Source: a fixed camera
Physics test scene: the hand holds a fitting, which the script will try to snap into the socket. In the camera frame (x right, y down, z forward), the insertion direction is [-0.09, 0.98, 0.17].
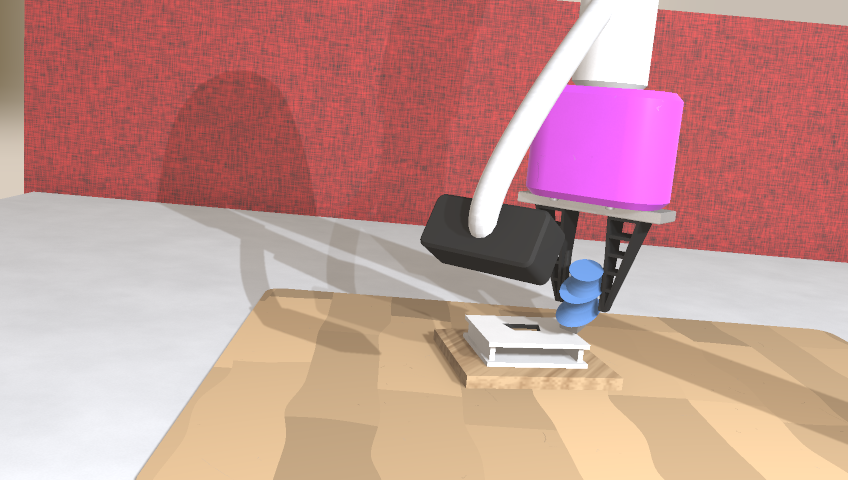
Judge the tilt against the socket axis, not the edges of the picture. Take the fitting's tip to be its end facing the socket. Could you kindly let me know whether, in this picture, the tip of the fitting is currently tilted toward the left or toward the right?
The tip is tilted toward the left.
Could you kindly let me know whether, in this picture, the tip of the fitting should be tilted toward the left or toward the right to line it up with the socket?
The tip should be tilted toward the right.
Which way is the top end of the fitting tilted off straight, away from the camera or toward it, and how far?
Toward the camera, 28 degrees
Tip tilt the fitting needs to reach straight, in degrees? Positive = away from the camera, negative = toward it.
-28°
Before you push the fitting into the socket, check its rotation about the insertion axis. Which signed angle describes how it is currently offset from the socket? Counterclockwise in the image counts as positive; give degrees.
+37°
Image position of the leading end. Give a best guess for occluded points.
(575, 324)
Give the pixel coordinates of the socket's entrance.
(523, 327)
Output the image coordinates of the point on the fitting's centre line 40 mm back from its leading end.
(585, 272)
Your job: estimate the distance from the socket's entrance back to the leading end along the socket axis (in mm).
5.6 mm
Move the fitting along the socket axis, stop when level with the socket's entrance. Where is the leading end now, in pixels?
(574, 333)
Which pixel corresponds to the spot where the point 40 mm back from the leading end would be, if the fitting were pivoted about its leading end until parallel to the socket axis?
(583, 258)
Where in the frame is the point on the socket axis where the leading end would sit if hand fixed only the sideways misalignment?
(524, 318)
